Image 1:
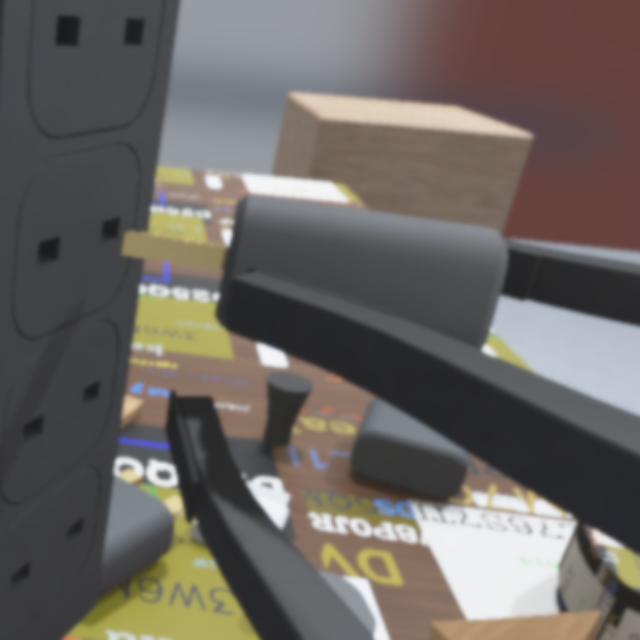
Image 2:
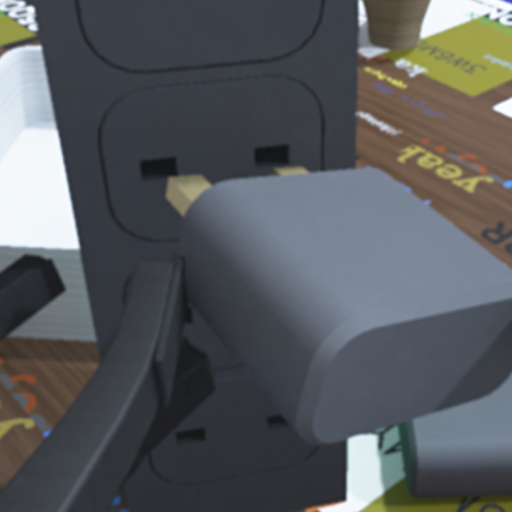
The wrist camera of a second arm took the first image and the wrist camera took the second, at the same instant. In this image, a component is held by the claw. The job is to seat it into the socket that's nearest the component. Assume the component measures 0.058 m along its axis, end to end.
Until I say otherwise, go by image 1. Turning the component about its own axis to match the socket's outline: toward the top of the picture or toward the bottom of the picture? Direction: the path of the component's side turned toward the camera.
Down
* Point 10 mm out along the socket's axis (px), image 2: (223, 189)
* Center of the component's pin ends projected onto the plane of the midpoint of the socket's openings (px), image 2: (228, 155)
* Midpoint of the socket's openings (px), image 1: (81, 240)
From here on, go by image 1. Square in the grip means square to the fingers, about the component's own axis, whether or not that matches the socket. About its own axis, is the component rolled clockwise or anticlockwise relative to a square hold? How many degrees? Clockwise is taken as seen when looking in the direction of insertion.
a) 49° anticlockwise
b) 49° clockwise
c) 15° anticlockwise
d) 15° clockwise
d
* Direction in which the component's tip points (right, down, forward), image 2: [-0.55, -0.49, 0.67]
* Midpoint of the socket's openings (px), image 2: (216, 162)
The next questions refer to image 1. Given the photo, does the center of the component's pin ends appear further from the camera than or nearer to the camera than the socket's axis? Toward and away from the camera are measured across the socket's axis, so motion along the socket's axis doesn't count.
Further
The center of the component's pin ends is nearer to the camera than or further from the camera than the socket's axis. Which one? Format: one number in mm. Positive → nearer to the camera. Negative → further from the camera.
-2
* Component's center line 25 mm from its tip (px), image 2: (307, 248)
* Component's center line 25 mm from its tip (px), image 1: (266, 264)
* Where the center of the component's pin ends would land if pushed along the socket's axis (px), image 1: (89, 231)
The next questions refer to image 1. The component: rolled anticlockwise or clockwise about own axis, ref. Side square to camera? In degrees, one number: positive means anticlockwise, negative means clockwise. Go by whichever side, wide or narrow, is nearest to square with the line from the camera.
2
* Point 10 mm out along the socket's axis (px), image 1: (126, 252)
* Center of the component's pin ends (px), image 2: (235, 180)
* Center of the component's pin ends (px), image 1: (130, 241)
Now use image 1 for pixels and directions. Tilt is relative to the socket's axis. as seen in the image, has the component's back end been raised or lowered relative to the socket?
it's been raised.
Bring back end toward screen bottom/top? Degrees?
Toward screen bottom, 5°
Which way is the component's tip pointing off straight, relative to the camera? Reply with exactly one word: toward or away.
toward
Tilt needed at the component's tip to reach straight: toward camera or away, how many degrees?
Away, 20°
